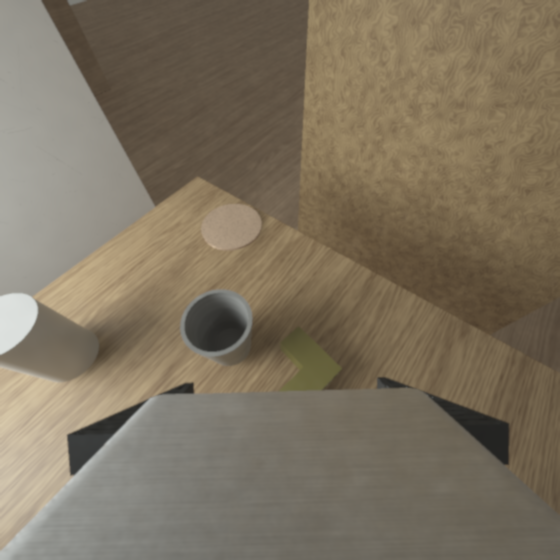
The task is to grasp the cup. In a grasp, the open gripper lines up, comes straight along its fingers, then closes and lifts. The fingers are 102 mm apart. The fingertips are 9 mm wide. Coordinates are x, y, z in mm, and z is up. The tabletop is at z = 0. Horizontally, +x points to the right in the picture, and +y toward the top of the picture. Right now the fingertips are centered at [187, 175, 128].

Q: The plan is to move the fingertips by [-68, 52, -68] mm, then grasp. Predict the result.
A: It's held firmly, and lifts cleanly.

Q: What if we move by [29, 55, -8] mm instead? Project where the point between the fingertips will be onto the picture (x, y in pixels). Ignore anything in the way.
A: [327, 304]

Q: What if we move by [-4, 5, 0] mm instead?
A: [278, 379]

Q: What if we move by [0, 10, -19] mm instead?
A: [285, 376]

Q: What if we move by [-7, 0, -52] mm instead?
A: [276, 400]
